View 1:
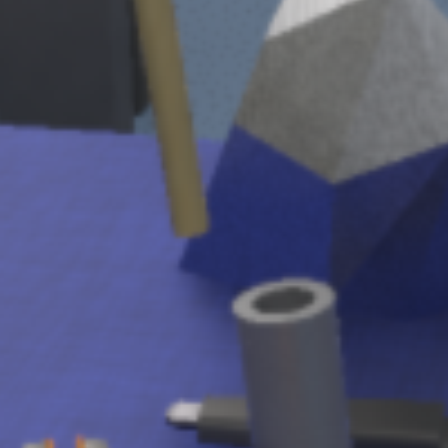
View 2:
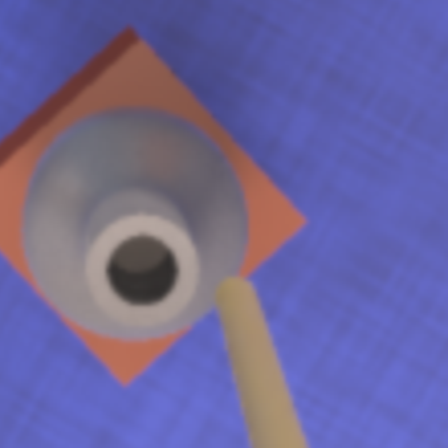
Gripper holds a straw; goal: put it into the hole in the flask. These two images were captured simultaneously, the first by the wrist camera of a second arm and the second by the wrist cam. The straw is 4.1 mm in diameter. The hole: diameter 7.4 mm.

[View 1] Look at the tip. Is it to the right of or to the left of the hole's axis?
left
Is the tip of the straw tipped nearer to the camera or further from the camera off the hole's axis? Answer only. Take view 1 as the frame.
nearer
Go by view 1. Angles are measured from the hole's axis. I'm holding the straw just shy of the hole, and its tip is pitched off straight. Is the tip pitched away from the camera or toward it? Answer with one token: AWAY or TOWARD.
TOWARD
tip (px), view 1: [191, 230]
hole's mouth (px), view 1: [283, 300]
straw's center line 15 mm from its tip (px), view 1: [170, 100]
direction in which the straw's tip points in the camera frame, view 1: [0.18, 0.95, 0.26]
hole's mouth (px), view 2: [142, 270]
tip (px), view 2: [235, 297]
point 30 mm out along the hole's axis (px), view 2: [148, 308]
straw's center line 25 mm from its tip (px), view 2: [249, 343]
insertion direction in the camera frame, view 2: [-0.06, -0.10, 0.99]
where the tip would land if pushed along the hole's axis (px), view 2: [230, 284]
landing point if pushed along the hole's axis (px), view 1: [203, 314]
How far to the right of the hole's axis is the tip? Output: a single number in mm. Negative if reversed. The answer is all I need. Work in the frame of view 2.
9.0
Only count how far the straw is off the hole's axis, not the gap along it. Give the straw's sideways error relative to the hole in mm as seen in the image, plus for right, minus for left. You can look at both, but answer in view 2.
+9.0 mm
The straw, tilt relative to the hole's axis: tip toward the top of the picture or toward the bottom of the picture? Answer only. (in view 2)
up
